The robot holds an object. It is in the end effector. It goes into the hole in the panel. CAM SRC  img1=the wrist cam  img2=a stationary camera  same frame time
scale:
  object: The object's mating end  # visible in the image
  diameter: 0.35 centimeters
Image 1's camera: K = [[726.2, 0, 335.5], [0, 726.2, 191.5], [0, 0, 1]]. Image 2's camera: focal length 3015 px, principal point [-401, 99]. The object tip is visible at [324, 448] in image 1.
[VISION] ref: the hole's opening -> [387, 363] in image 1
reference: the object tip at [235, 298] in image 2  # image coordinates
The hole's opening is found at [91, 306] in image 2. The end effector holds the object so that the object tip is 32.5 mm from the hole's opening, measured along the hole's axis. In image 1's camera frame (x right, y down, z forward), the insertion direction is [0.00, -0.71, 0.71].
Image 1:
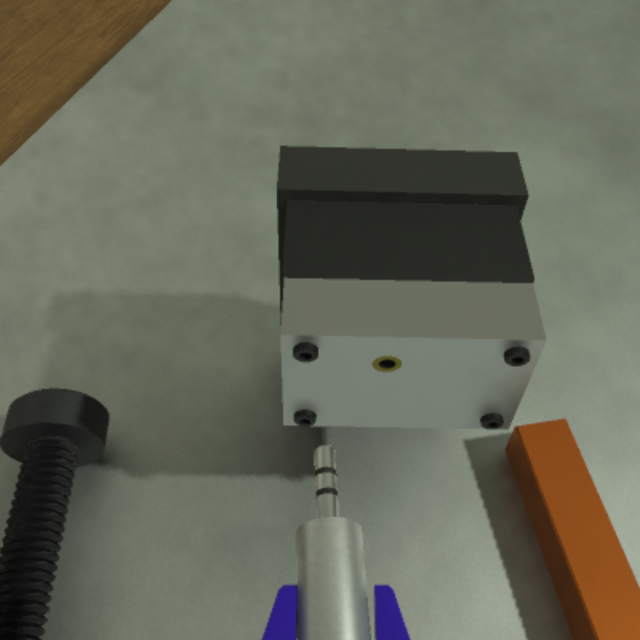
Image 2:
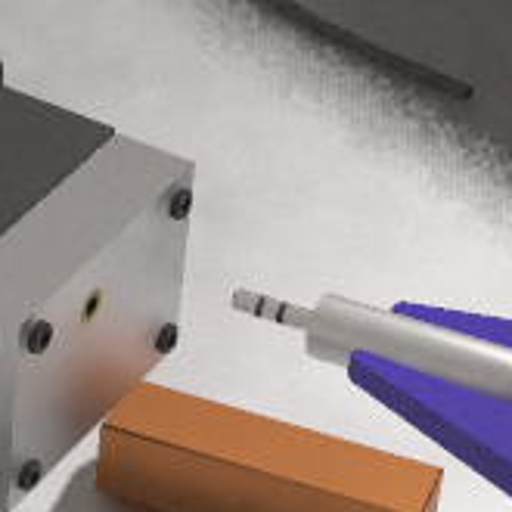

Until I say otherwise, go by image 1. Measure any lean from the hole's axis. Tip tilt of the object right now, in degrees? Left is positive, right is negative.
+4°

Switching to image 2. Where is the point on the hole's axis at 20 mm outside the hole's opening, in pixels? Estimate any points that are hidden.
[195, 350]

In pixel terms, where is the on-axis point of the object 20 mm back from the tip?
[355, 336]

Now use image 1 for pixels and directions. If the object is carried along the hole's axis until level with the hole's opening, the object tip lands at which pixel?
[326, 294]

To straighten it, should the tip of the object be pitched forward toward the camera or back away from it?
The tip should be pitched forward toward the camera.

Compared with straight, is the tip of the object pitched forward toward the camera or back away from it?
The tip is pitched back away from the camera.

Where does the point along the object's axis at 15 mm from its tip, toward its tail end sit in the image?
[329, 538]

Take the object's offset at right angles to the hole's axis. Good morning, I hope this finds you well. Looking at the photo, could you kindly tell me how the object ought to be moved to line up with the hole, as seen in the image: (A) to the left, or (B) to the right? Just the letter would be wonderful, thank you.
B

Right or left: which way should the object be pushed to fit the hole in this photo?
It should be pushed to the right.

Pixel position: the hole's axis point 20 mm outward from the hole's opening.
[391, 448]

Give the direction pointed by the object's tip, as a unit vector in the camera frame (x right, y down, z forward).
[-0.06, -0.67, 0.74]

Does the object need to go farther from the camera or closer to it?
Farther from the camera, by 26 mm.

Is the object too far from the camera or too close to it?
Too close to the camera, by 26 mm.

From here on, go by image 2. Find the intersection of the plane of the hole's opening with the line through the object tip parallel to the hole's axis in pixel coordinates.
[55, 225]

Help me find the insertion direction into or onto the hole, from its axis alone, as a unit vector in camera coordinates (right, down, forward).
[-0.78, -0.33, 0.53]
